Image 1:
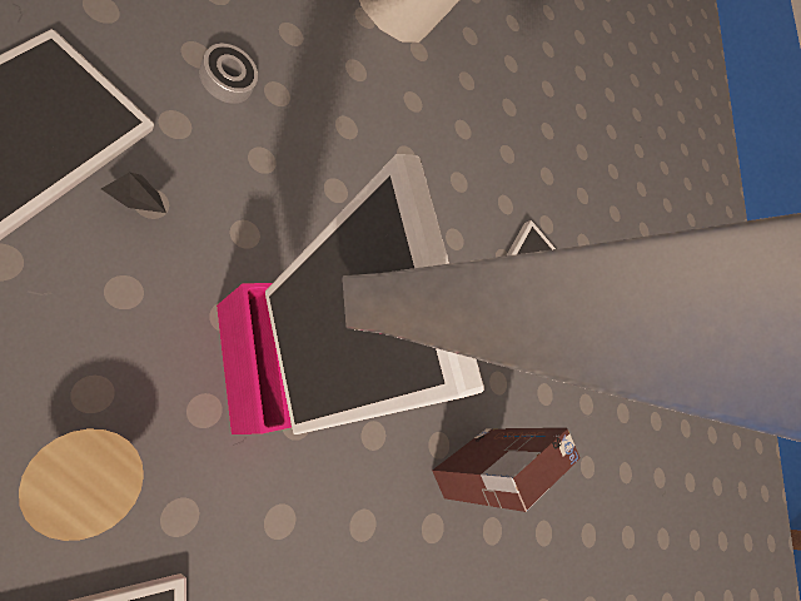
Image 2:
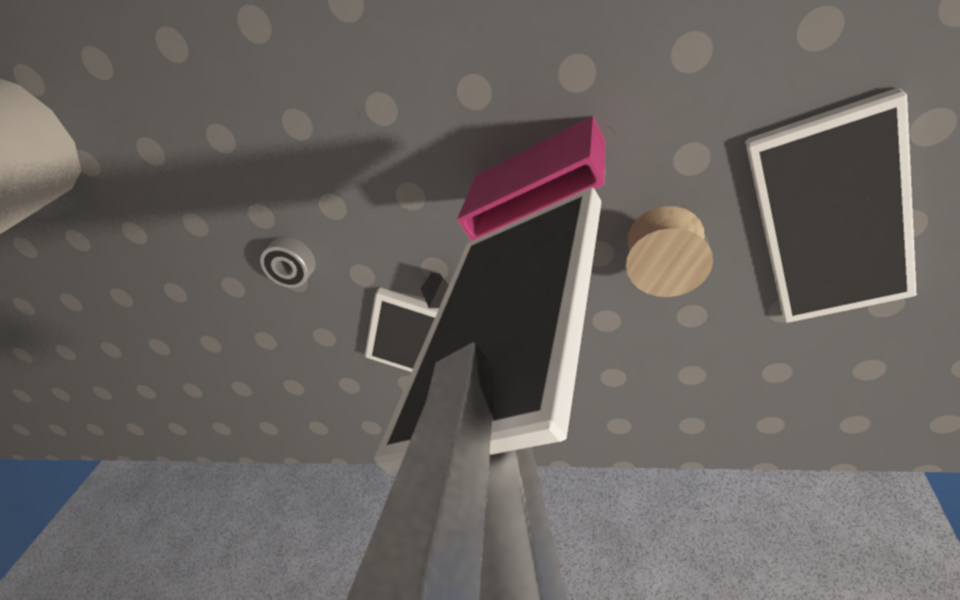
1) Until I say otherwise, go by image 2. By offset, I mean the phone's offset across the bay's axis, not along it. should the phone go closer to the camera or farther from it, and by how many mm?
farther from the camera, 3 mm
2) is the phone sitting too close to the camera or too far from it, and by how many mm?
too close to the camera, 3 mm
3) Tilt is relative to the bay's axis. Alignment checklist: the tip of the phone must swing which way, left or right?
left
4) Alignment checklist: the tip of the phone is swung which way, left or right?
right
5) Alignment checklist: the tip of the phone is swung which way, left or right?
right
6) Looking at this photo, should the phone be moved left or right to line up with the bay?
It should be moved left.
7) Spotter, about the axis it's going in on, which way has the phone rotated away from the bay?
Counterclockwise
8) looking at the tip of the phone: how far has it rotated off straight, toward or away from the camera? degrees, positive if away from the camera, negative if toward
-3.8°
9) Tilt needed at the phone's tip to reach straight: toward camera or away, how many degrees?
Away, 3.8°
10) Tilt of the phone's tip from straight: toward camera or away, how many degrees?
Toward, 3.8°
